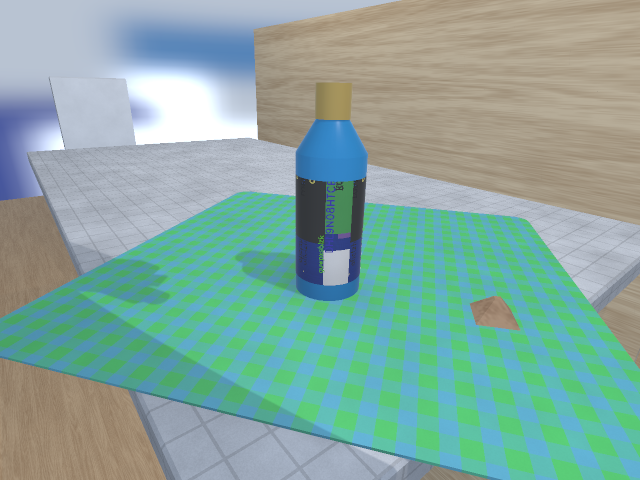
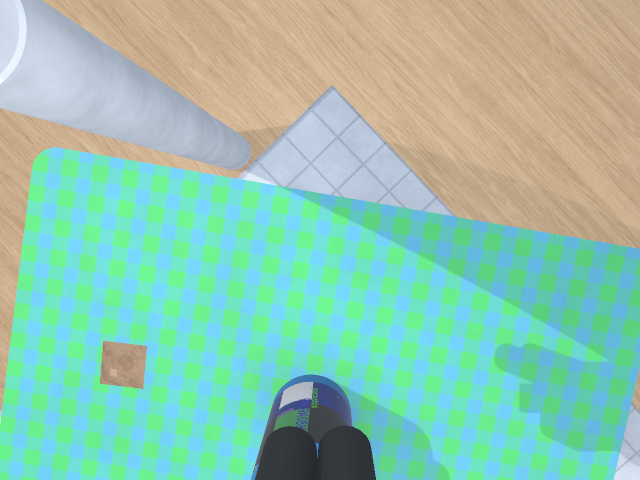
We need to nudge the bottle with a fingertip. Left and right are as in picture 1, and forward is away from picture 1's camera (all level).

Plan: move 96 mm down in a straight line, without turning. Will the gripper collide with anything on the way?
No.
